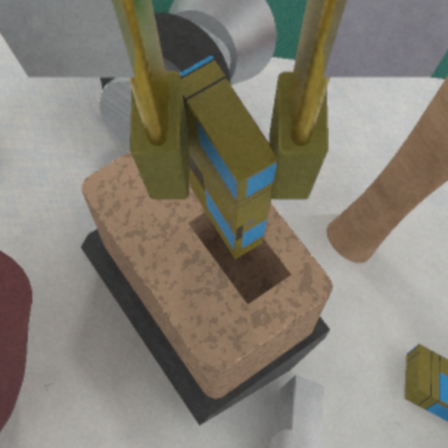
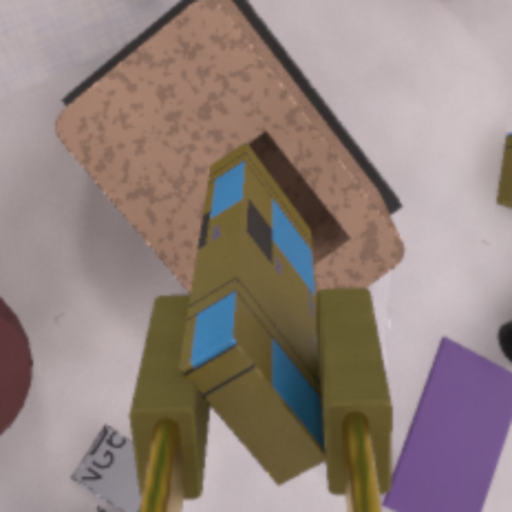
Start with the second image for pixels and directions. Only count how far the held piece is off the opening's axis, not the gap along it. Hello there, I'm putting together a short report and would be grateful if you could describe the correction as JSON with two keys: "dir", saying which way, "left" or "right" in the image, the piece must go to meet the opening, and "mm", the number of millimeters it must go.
{"dir": "right", "mm": 4.4}

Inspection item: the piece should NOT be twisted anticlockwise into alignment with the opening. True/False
False

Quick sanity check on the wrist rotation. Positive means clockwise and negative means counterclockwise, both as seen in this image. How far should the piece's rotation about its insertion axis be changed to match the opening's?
-4°

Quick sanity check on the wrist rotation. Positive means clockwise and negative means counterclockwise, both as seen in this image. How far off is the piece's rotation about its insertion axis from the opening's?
4°

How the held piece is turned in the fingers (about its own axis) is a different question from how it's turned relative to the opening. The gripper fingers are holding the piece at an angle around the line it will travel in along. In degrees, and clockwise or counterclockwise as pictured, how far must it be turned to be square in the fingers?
32 degrees, clockwise

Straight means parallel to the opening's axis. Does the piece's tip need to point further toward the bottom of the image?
Yes

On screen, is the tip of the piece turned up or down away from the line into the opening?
up

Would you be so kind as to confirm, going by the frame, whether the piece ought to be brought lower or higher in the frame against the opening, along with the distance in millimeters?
Lower, 5.3 mm

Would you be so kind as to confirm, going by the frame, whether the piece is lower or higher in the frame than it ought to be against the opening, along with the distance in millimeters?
Higher, 5.3 mm

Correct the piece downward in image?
Yes
